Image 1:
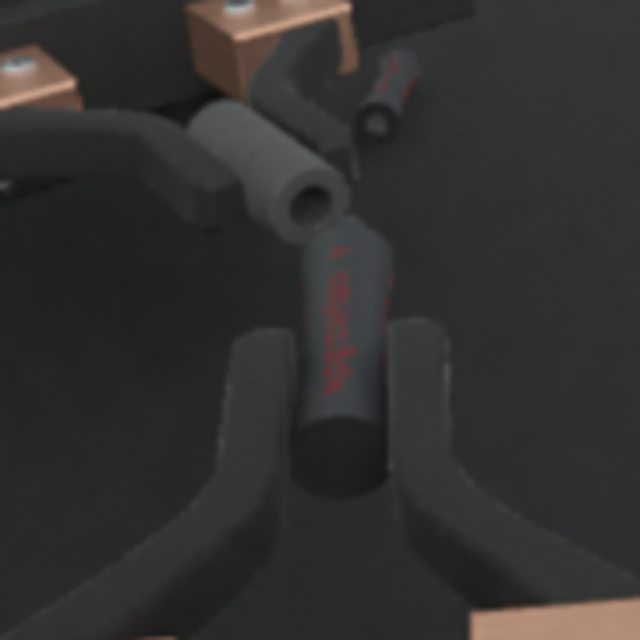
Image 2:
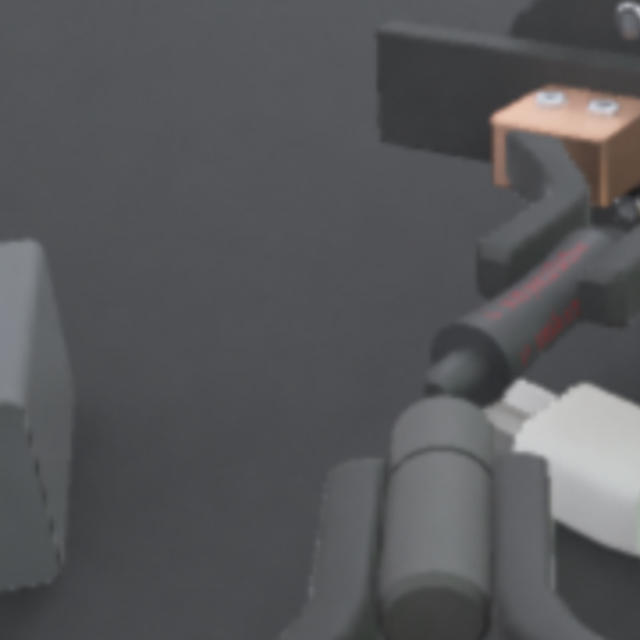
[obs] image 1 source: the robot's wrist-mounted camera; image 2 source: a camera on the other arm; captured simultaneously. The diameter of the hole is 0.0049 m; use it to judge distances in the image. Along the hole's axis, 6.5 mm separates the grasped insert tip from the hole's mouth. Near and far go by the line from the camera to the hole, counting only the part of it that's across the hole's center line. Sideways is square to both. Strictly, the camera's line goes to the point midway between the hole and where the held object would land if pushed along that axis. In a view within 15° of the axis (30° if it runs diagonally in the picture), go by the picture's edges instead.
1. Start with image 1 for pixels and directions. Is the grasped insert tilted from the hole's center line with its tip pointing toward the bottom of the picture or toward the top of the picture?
Up
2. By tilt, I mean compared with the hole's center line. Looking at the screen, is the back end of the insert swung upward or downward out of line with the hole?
downward
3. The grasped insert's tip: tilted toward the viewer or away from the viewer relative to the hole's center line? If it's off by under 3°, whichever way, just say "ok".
Away
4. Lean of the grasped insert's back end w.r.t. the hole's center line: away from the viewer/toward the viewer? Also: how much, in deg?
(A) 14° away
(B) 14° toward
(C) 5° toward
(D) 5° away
B
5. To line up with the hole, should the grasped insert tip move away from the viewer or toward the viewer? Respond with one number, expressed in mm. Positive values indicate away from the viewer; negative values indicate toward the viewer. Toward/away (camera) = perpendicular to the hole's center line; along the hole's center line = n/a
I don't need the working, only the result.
-1
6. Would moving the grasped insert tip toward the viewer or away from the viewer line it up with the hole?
Toward
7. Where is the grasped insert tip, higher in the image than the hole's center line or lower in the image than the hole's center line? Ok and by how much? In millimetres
Higher, 1 mm
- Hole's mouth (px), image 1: x=311, y=207
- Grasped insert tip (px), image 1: x=349, y=226
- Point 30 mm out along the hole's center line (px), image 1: x=460, y=321
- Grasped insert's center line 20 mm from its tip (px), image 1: x=344, y=353
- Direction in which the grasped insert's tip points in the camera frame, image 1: [-0.09, -0.48, 0.87]
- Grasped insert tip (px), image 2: x=435, y=394
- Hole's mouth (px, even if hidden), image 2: x=444, y=435
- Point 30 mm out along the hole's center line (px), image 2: x=453, y=265
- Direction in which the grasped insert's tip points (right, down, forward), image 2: [-0.44, 0.32, -0.84]
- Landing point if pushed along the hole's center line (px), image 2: x=432, y=436
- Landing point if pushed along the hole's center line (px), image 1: x=320, y=204
